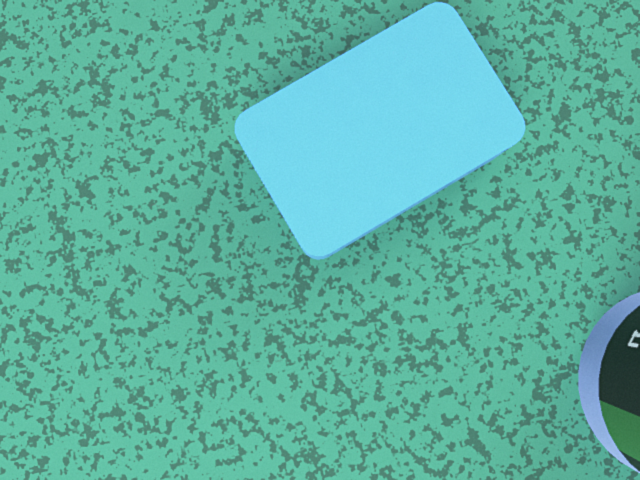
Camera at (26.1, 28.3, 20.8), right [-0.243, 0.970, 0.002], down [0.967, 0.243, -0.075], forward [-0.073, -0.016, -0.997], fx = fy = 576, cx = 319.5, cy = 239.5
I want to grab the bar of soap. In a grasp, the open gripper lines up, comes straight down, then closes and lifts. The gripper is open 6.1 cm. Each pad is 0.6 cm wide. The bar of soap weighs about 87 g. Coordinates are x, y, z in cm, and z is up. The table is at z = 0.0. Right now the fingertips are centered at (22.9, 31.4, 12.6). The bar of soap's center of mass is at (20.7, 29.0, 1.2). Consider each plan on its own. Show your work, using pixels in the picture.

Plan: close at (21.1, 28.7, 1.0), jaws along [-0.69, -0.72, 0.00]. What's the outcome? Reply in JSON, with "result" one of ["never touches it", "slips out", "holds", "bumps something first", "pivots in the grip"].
Open fingertips: (319, 74) and (412, 220)
Their height above the table: 1.0 cm
Way in: clear.
The fingers overlap it by 1.5 cm from their tips.
Width at the pads: 5.3 cm
Once gripped, the pads press on it head-on.
Weight: about 87 g
Center of mass: (376, 136), 0.5 cm horizontally from the middle of where it's gripped
The pads can hold that.
Answer: {"result": "holds"}

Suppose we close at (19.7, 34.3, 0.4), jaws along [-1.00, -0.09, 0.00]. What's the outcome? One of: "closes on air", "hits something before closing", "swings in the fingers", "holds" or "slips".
Open fingertips: (514, 236) and (535, 71)
Their height above the table: 0.4 cm
Way in: clear.
Between the pads: nothing. They close 0.5 cm to the side of it.
Answer: closes on air

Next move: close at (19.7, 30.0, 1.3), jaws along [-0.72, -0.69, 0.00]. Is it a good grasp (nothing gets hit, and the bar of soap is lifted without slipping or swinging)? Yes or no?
Open fingertips: (367, 39) and (456, 190)
Their height above the table: 1.3 cm
Way in: clear.
The fingers overlap it by 1.1 cm from their tips.
Width at the pads: 5.3 cm
Once gripped, the pads press on it head-on.
Weight: about 87 g
Center of mass: (376, 136), 1.4 cm horizontally from the middle of where it's gripped
The pads can hold that.
Answer: Yes

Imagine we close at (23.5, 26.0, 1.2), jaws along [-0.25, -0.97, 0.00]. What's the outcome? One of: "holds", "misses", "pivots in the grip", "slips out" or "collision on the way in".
Open fingertips: (195, 151) and (350, 235)
Their height above the table: 1.2 cm
Way in: a finger hits the bar of soap at (361, 229).
Answer: collision on the way in

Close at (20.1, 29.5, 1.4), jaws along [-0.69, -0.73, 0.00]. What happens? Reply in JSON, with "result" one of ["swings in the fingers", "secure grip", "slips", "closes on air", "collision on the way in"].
Open fingertips: (347, 51) and (444, 198)
Their height above the table: 1.4 cm
Way in: clear.
The fingers overlap it by 1.1 cm from their tips.
Width at the pads: 5.3 cm
Once gripped, the pads press on it head-on.
Weight: about 87 g
Center of mass: (376, 136), 0.8 cm horizontally from the middle of where it's gripped
The pads can hold that.
Answer: {"result": "secure grip"}
